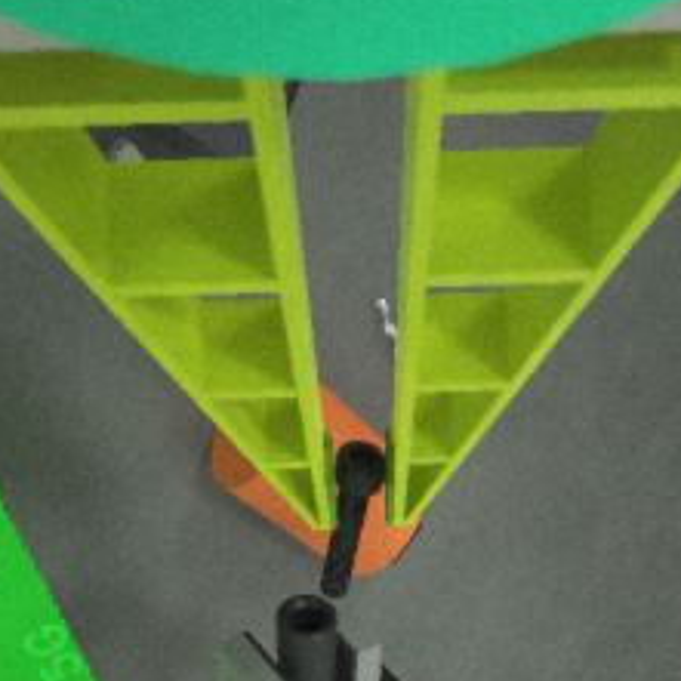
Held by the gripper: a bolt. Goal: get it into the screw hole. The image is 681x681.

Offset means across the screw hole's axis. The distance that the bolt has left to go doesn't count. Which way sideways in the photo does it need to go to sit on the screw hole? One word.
left

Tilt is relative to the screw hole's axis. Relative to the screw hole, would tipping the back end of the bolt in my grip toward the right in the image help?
No

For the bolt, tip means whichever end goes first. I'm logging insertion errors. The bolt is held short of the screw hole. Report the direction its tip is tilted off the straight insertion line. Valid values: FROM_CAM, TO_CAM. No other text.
FROM_CAM

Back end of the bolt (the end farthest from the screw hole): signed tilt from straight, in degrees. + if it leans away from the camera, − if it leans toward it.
-4°

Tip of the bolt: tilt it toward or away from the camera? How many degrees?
Toward, 4°

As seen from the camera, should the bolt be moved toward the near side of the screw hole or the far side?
near
